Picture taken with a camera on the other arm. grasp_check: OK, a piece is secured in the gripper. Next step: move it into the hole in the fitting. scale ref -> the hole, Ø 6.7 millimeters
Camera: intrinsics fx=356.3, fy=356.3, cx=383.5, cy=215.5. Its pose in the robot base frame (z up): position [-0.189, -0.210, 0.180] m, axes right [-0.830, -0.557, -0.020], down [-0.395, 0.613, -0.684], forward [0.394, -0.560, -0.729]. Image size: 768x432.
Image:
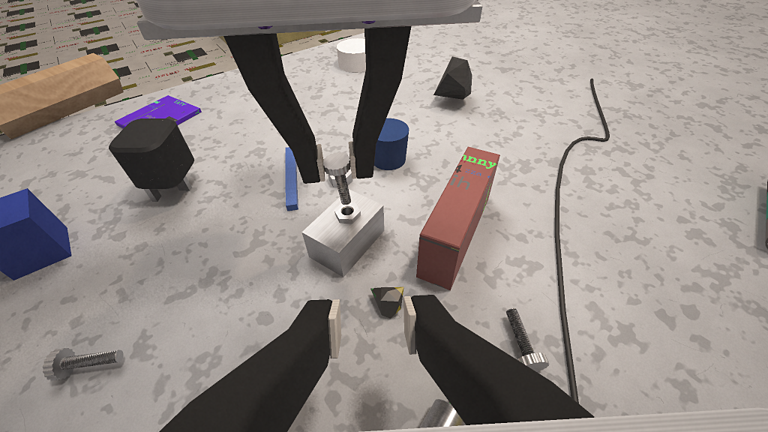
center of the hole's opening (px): [347, 210]
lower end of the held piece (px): [346, 201]
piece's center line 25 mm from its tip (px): [338, 168]
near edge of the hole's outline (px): [347, 214]
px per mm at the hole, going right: 1.7
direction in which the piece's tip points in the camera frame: [0.10, 0.67, 0.73]
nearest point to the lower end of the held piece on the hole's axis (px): [345, 200]
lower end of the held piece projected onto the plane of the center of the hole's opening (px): [347, 212]

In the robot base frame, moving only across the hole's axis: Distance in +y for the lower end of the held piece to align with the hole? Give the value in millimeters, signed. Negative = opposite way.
-1.0

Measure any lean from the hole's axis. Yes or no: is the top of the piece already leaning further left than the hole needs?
yes

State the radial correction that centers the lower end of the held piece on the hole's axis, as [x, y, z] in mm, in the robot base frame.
[1.1, -1.0, 0.0]

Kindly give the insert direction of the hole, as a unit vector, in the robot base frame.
[0.00, 0.00, -1.00]

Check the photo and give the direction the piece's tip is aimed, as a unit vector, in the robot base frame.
[-0.06, -0.05, -1.00]
